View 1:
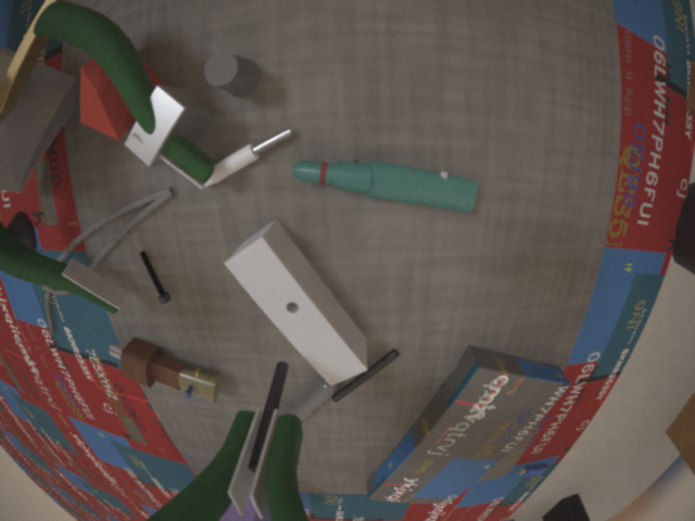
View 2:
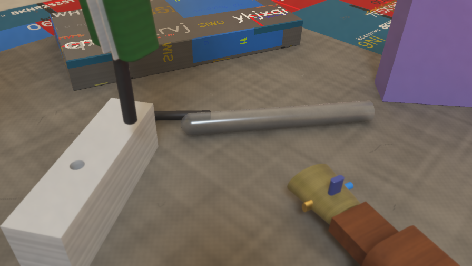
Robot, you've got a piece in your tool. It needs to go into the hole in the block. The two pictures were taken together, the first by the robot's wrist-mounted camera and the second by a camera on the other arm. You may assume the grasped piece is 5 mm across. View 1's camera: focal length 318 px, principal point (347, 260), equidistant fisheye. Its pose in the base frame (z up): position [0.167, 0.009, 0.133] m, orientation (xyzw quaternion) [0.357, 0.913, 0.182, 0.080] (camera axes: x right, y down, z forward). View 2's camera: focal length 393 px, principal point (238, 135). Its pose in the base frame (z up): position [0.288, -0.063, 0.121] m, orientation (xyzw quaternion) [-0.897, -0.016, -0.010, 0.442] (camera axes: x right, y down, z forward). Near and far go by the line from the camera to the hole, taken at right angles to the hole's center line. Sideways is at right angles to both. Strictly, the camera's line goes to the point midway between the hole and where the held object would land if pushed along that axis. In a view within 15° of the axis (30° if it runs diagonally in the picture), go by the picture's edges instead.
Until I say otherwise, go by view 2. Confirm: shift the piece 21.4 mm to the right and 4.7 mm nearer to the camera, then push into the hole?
Not yet. That move goes the wrong way. Shift the piece 21.4 mm to the left and 4.7 mm nearer to the camera. Then guide it straight in.

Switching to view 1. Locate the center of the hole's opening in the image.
(292, 307)

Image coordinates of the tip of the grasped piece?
(283, 365)

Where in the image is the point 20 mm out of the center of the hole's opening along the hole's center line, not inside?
(283, 337)

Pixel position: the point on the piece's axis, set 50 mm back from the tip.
(256, 469)

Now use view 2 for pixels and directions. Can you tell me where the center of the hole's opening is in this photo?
(77, 165)

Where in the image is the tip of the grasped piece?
(130, 121)

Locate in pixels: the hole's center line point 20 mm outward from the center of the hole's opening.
(63, 119)

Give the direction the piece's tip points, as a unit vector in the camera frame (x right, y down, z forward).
[-0.03, 0.79, 0.61]

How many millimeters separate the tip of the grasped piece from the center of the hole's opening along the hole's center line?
10.9 mm

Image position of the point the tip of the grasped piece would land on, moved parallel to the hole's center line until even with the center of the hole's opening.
(134, 144)

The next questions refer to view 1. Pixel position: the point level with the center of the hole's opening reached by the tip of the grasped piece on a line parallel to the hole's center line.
(287, 348)

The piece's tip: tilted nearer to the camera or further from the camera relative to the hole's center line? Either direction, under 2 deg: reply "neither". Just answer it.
neither

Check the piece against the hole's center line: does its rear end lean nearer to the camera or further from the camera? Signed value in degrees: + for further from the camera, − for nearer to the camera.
0
